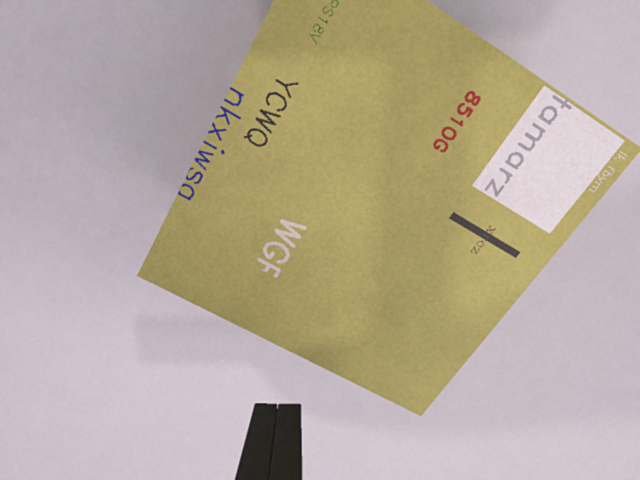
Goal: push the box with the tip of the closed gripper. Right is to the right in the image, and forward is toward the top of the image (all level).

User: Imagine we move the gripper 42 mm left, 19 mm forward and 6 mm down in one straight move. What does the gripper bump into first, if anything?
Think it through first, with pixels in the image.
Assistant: Path of the gripper's tip: [278, 424] to [127, 353]
Height above the table: 42 mm to 36 mm
Nothing is in the way.
Answer: Nothing
